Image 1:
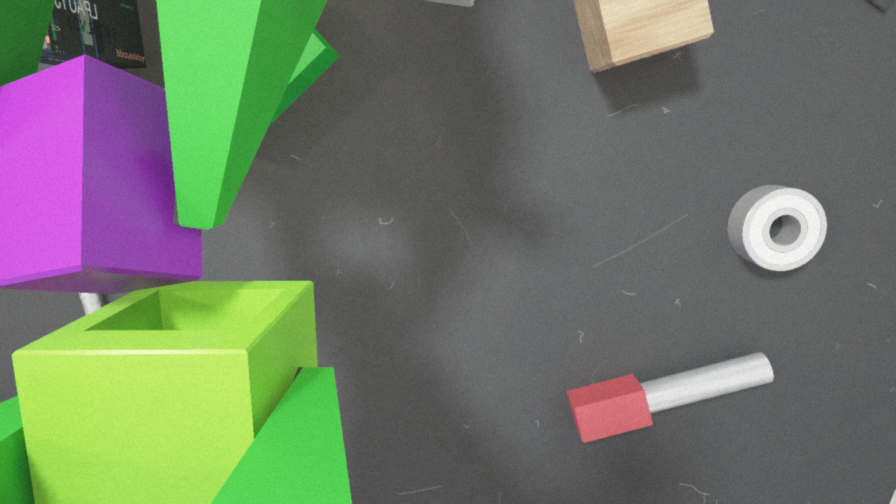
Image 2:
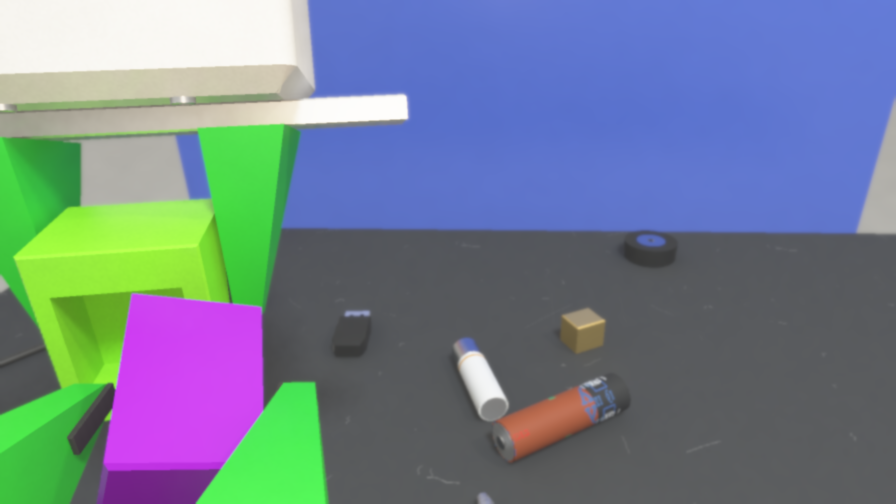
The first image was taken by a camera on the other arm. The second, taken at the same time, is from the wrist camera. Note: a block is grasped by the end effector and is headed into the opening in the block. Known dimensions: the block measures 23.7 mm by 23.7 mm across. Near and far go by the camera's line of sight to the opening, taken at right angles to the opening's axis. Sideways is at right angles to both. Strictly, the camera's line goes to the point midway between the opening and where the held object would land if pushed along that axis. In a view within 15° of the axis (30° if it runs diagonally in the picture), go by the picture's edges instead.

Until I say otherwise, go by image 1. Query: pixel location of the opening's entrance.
x=195, y=307
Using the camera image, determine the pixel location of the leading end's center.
x=98, y=284
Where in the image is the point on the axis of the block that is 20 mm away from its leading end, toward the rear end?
x=100, y=174
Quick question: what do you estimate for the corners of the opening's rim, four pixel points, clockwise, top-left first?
x=83, y=330, x=158, y=289, x=284, y=289, x=241, y=330
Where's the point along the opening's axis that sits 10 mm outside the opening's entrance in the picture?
x=190, y=254
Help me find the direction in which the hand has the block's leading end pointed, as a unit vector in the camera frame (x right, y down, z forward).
[0.08, 0.98, -0.16]
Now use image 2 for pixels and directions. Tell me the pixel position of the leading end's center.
x=189, y=333
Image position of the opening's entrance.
x=131, y=344
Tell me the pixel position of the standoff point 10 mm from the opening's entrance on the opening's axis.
x=115, y=372
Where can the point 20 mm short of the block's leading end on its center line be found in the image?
x=182, y=420
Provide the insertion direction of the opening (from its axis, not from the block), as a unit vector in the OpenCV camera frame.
[-0.15, -0.43, 0.89]
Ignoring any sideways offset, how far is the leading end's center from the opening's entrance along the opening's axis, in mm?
6 mm
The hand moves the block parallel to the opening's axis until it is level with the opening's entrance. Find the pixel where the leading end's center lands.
x=195, y=319
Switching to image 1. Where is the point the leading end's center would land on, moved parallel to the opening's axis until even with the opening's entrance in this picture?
x=102, y=316
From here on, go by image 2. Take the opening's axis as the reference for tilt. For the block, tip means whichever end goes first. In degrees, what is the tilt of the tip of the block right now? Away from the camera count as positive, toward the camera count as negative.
-15°
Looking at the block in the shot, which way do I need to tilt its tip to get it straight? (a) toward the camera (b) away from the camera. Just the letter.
b
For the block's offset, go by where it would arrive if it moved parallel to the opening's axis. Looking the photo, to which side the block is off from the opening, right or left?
Right
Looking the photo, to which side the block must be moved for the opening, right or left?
Left
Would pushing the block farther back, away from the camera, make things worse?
No
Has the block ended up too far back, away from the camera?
No
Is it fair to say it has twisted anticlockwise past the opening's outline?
No
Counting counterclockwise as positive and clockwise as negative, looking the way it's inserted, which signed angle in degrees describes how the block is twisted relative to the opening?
-22°
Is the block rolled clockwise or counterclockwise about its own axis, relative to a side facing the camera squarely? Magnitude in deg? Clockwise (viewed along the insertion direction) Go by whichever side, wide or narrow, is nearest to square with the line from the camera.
6° clockwise
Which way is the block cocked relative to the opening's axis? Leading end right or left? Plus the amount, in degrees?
15° left
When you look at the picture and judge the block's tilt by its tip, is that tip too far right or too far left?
The tip is too far left.
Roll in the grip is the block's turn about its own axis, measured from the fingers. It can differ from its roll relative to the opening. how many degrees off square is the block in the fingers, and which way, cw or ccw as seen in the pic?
25° cw
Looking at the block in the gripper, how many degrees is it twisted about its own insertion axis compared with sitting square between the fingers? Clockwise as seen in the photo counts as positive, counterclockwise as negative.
25°
